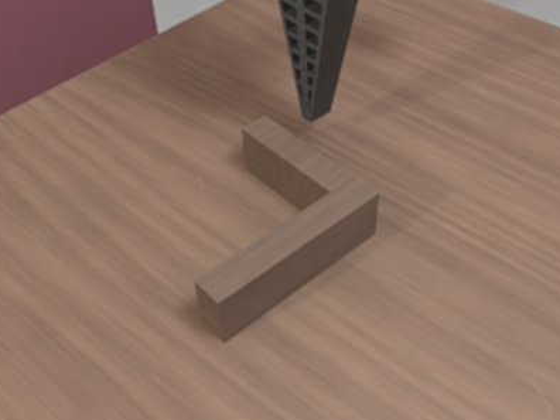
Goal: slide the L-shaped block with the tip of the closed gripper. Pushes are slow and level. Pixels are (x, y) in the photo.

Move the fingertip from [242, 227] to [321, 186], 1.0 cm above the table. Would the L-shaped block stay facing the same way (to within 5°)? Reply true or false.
false
